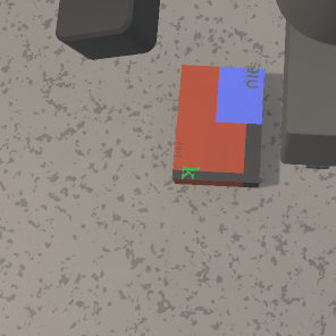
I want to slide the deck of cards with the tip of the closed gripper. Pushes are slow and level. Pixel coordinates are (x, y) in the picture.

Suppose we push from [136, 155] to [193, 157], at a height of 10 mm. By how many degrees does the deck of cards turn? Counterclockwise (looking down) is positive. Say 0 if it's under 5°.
12
